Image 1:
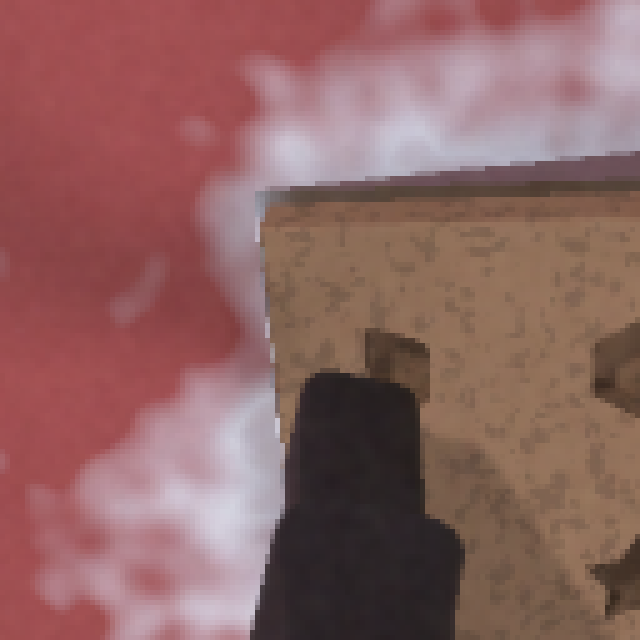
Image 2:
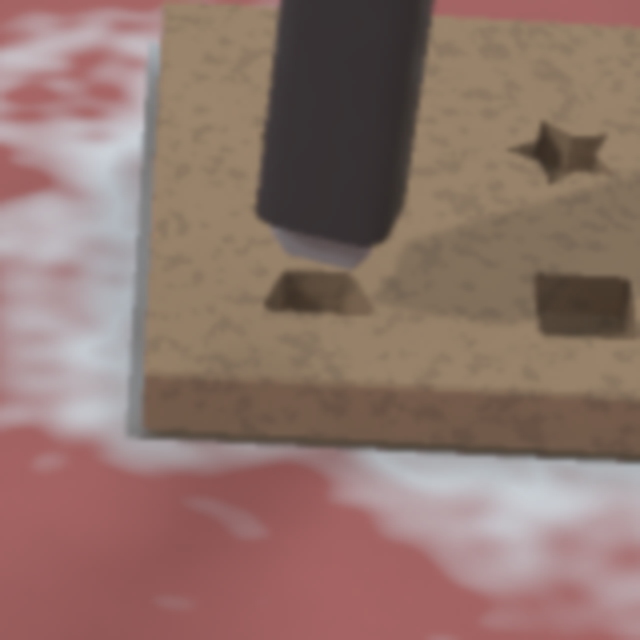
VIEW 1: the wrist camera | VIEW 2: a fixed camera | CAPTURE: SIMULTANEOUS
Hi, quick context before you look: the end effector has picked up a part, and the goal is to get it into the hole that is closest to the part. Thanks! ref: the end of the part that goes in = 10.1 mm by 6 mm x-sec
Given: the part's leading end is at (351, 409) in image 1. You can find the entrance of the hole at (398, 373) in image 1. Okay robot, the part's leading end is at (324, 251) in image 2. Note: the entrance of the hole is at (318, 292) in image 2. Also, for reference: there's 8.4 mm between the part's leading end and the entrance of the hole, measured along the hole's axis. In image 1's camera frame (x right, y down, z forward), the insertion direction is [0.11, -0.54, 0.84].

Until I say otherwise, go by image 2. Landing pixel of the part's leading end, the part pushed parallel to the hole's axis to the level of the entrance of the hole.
(317, 319)
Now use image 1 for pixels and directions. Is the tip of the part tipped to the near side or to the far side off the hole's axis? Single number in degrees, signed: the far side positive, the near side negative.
-0.6
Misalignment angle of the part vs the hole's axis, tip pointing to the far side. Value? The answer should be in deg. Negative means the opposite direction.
-0.6
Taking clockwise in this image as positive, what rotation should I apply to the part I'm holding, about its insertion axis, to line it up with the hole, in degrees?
-16.6°
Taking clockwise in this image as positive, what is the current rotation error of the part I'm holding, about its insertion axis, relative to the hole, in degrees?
+16.6°
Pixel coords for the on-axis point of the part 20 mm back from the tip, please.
(352, 511)
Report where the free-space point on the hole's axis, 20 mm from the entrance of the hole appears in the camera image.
(382, 463)
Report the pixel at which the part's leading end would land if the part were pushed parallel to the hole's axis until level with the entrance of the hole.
(359, 373)
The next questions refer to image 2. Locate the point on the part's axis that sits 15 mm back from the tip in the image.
(342, 117)
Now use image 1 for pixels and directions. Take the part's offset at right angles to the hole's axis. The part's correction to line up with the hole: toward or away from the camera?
Toward
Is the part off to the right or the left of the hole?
It's off to the left.
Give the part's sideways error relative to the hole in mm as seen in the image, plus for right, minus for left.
-4.2 mm
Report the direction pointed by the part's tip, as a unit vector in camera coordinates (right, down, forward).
[0.00, -0.57, 0.82]
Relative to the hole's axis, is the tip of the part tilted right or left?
left
